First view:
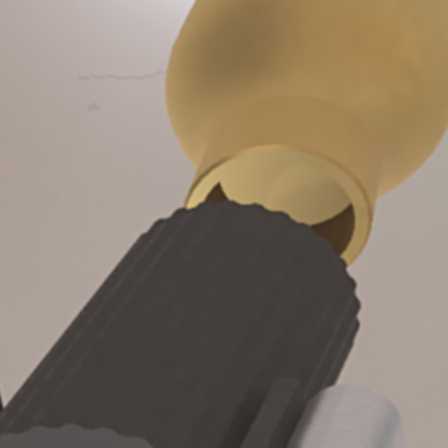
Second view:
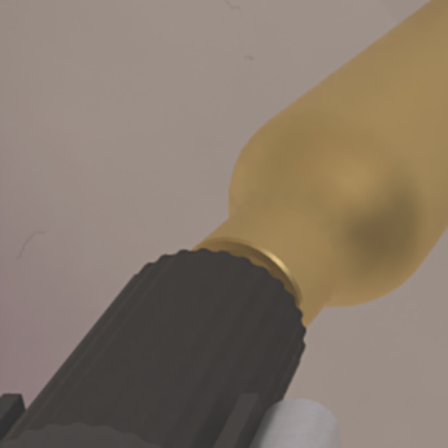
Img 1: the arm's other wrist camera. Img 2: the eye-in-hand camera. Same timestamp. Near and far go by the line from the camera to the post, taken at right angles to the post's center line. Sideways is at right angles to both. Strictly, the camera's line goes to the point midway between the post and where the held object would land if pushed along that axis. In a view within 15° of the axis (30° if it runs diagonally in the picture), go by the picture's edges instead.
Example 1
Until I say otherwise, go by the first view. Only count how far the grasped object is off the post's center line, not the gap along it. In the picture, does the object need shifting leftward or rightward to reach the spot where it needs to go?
It needs shifting rightward.
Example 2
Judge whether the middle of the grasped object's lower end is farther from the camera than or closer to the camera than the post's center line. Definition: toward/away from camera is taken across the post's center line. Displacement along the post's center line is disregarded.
Farther
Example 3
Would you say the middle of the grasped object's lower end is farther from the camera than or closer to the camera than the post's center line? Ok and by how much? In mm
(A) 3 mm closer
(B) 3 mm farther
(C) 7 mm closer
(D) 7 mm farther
B
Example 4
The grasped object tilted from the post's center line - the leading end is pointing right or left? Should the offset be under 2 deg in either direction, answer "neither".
Right
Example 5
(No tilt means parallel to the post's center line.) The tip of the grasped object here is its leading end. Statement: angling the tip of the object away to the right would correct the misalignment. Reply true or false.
false
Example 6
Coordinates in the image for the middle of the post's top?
[278, 222]
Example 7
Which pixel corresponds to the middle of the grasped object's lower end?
[242, 300]
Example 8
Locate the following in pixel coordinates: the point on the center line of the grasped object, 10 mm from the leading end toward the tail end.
[203, 364]
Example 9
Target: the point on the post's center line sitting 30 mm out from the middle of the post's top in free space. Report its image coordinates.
[223, 420]
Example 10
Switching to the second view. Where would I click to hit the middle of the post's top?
[239, 300]
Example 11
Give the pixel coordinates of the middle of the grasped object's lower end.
[213, 327]
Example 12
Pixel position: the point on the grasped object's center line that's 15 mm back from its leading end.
[165, 405]
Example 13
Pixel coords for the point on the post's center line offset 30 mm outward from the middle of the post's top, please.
[101, 440]
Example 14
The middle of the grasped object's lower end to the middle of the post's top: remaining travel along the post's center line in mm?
10 mm
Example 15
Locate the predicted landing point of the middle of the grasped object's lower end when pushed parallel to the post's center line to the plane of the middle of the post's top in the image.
[252, 287]
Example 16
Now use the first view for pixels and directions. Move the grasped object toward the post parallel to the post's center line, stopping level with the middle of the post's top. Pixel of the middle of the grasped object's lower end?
[259, 242]
